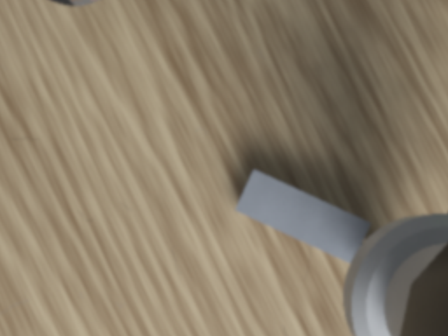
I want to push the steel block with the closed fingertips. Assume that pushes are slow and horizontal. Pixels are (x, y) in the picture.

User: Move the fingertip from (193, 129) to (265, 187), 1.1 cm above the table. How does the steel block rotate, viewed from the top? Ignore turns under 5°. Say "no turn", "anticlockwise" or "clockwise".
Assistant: no turn
